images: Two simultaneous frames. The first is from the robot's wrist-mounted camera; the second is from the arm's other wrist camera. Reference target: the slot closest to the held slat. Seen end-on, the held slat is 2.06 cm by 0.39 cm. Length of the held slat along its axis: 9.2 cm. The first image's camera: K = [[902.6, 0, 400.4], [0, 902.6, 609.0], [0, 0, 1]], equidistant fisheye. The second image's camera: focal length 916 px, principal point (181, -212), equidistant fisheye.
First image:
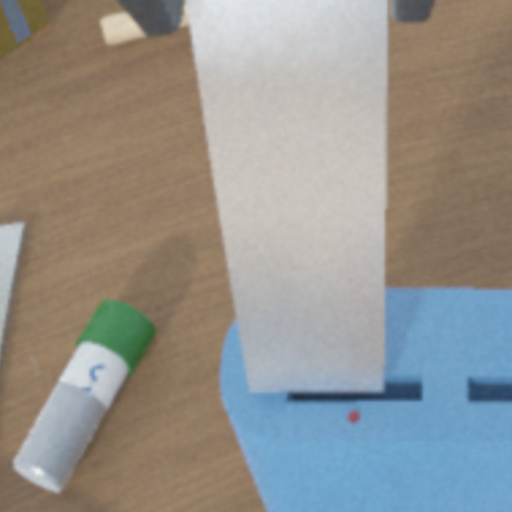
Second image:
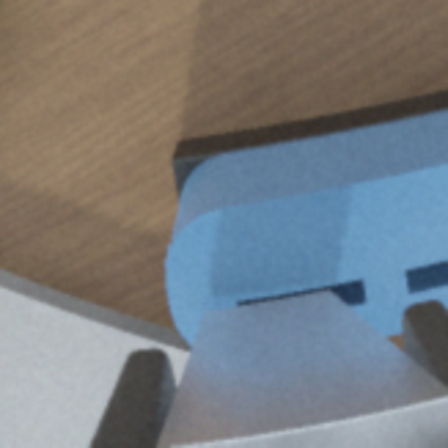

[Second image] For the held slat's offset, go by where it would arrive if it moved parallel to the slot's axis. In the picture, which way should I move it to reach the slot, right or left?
right

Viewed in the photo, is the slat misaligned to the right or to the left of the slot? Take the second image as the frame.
Left

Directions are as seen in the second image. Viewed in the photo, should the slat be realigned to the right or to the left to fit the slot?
Right

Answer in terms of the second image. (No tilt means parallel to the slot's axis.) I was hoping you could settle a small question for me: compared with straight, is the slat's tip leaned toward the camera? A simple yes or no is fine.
No
